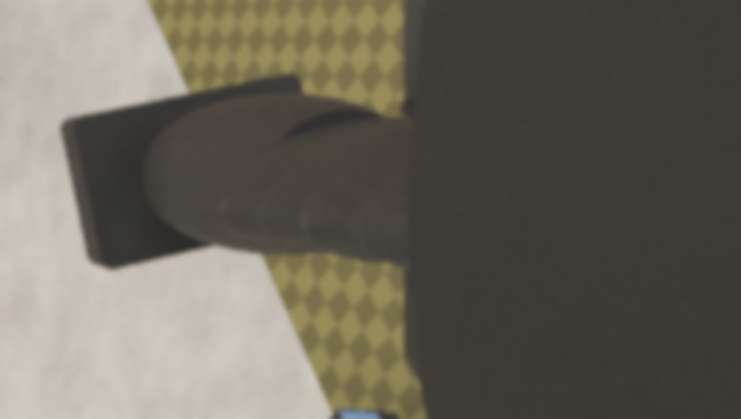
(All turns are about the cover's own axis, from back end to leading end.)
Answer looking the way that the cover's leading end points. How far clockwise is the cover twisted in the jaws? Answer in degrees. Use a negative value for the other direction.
-11.9
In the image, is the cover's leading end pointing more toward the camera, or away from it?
away
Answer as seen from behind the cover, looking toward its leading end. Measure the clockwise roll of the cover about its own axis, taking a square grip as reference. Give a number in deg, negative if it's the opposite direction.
-11.9
